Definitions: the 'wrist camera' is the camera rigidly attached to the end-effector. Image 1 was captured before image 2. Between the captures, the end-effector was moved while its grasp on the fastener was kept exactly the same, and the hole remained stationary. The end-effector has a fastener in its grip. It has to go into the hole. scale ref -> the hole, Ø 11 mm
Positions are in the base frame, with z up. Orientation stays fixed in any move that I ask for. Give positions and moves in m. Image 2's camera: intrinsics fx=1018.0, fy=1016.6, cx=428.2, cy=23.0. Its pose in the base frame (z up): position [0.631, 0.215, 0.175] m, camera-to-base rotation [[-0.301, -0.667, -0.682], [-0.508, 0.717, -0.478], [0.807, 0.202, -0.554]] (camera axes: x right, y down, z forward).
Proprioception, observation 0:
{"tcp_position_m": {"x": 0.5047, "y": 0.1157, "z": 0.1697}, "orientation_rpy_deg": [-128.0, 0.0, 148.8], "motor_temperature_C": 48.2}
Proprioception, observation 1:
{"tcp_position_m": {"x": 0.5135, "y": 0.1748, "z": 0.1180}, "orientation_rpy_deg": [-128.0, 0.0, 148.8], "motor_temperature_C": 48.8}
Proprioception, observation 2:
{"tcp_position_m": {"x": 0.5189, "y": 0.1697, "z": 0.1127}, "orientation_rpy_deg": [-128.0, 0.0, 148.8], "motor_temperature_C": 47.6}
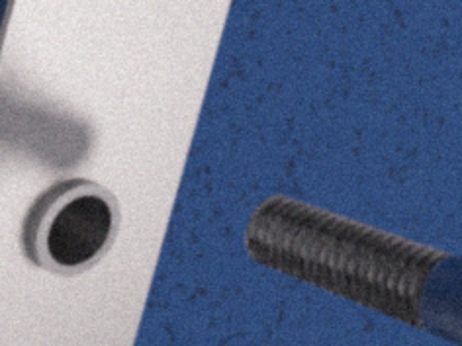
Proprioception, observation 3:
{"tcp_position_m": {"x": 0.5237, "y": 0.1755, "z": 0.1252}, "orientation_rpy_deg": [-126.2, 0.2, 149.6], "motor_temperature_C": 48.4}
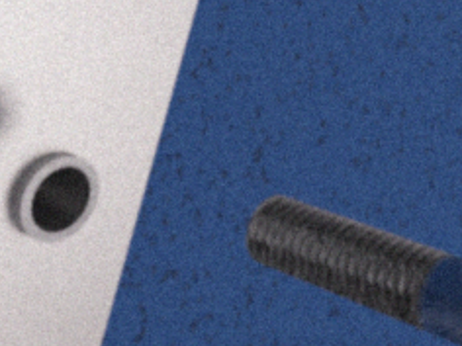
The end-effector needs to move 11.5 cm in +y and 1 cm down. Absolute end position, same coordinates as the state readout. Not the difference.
{"x": 0.5237, "y": 0.2905, "z": 0.1152}
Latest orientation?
[-126.2, 0.2, 149.6]
